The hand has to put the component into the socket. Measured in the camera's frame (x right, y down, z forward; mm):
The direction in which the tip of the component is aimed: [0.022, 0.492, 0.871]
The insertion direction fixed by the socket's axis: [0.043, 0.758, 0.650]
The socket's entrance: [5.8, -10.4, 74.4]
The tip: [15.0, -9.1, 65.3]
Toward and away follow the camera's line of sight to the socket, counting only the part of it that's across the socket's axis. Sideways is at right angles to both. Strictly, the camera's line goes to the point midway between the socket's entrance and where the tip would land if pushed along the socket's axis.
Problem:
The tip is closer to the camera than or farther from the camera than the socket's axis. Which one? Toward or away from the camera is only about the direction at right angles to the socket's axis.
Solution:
Closer
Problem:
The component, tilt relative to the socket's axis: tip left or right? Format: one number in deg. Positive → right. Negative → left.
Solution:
-4
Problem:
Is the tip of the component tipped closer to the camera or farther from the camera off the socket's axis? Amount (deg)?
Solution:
Farther, 20°
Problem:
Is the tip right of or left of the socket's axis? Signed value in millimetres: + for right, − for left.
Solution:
10.4
